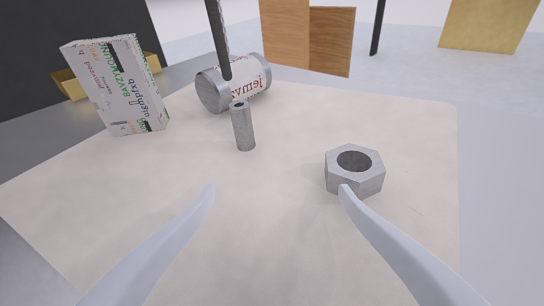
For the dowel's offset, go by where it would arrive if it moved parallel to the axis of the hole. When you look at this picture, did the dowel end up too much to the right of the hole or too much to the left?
left
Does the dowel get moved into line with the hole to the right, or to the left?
right
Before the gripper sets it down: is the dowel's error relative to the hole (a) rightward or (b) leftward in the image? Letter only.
b
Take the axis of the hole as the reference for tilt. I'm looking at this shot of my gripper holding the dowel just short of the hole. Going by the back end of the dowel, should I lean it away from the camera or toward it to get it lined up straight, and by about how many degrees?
Away from the camera, 8°
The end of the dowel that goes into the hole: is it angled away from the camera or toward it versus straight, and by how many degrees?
Away from the camera, 8°
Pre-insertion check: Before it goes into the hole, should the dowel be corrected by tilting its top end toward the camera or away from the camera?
Its top end should be tilted 8° away from the camera.
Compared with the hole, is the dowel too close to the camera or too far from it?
Too close
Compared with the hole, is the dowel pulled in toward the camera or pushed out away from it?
Pulled in
